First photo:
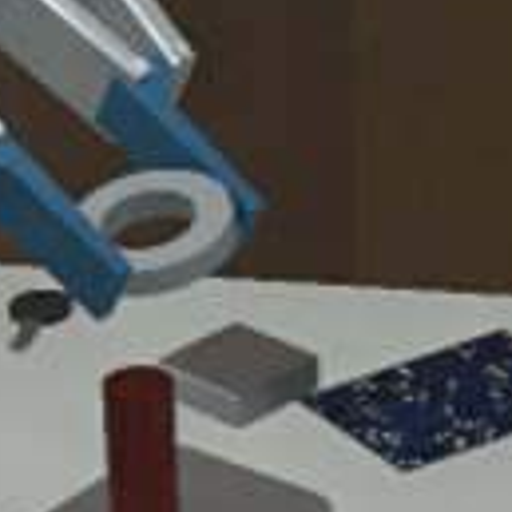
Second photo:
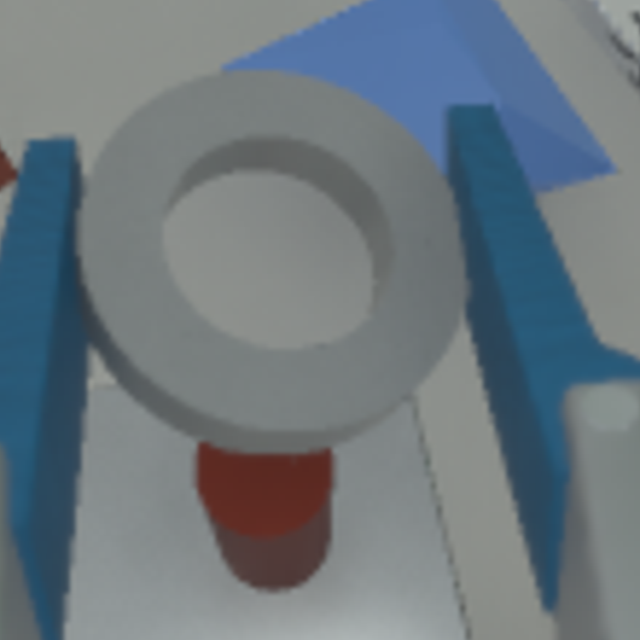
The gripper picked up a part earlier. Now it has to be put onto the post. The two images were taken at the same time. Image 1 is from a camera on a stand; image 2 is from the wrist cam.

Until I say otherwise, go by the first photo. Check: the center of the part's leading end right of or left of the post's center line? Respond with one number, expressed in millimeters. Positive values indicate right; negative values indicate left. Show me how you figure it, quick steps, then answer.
Lower end at (154, 245), post at (137, 382)
Gap along the axis ≈ 43.4 mm
Pushed straight on, it lands at (161, 399)
Its miss has a component of 22.4 px right
Scale that way ≈ 3.93 px/mm
Offset = 22.4 / 3.93 = 5.7 mm
=> 5.7
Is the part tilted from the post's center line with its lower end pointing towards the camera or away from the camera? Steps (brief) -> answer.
If it were straight, the part would be seen about 65° from end-on
It's seen about 54° from end-on
Its top leans 65 - 54 = 11° towards the camera, so its lower end points away from the camera
=> Away
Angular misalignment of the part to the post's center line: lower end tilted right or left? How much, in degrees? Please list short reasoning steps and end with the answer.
Lower end at (154, 245)
10 mm back along its center line: (146, 213)
If it were straight, that would be at (152, 208)
The difference has a component of 6.1 px left
At about 4.12 px/mm, that's 6.1 / 4.12 = 1.5 mm
Its top leans asin(1.5 / 10) = 9° that way, so its lower end points right
=> 9° right
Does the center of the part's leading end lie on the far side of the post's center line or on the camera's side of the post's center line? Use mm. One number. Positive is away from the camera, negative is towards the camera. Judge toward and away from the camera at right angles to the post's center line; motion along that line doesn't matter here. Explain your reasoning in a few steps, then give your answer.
The first photo: lower end at (154, 245), post at (137, 382)
The second photo: lower end at (265, 270), post at (263, 466)
Let g be the gap along the axis, d the offset away from the first photo's camera, and s the offset to the right in the first photo
s ≈ 5.7 mm
In the first photo it looks 33.6 mm out along the axis: 0.88 g + 0.48 d = 33.6
In the second photo it looks 20.5 mm out along the axis: 0.23 g - 0.64 d + 0.73 s = 20.5
Solving: g = 43.6 mm, d = -9.9 mm
=> -9.9
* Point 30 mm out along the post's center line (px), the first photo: (132, 278)
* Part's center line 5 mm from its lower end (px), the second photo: (275, 250)
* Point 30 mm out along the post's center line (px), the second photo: (254, 404)
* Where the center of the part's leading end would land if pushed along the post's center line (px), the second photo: (277, 386)
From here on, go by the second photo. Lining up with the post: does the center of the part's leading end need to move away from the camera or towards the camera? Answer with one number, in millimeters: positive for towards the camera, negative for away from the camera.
10.8
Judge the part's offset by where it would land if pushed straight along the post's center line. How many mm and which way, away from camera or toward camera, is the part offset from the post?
10.8 mm away from the camera.
